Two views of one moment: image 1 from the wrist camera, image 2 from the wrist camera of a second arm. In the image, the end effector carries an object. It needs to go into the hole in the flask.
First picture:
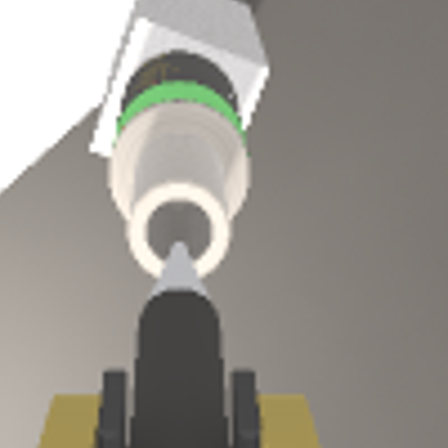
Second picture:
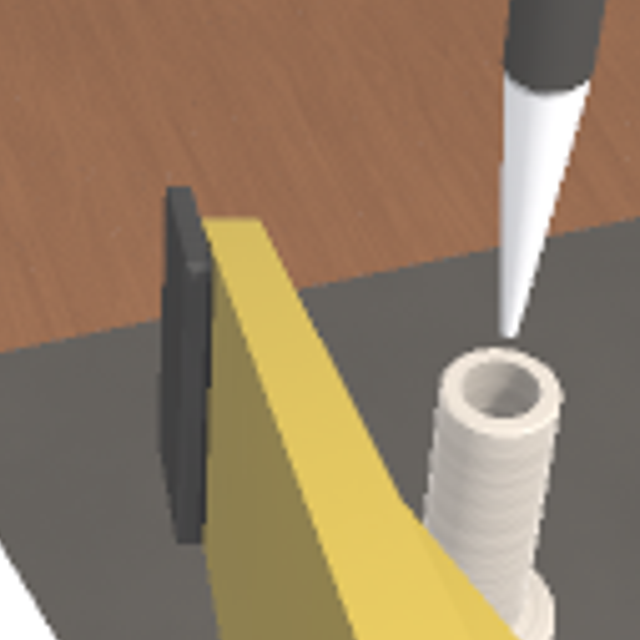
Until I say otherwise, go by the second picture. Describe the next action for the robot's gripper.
It's lined up and straight, so slide it straight in.
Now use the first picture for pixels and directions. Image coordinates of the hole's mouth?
(179, 232)
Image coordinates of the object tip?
(179, 248)
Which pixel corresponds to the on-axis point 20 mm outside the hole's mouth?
(179, 265)
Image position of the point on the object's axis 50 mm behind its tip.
(179, 349)
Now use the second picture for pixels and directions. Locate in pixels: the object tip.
(509, 331)
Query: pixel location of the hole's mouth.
(500, 389)
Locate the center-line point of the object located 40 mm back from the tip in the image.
(547, 71)
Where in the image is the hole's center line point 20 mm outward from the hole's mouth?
(517, 273)
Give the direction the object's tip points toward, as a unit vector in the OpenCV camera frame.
[0.06, 0.70, 0.71]
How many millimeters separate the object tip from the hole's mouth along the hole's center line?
10.3 mm
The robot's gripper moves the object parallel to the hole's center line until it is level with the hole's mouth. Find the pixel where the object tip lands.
(500, 389)
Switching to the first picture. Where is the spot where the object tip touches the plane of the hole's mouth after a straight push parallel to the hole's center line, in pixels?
(179, 232)
